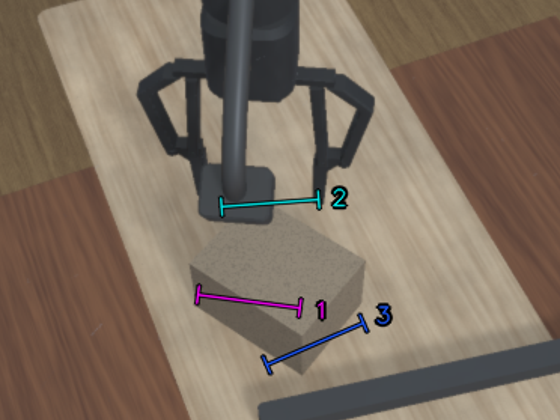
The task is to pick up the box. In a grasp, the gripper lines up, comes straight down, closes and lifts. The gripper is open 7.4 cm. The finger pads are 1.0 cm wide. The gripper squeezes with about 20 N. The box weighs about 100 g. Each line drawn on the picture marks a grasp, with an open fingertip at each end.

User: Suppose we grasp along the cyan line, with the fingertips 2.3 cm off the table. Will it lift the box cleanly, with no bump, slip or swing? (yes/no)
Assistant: no
